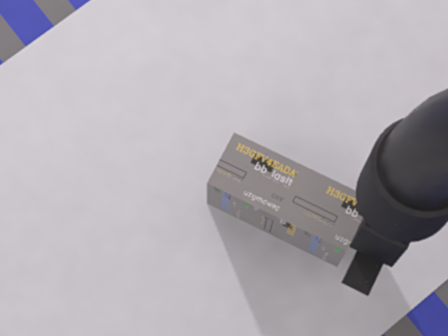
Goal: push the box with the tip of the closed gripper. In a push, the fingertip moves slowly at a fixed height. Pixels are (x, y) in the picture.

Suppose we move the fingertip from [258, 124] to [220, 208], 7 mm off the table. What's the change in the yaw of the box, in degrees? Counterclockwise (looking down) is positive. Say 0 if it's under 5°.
43
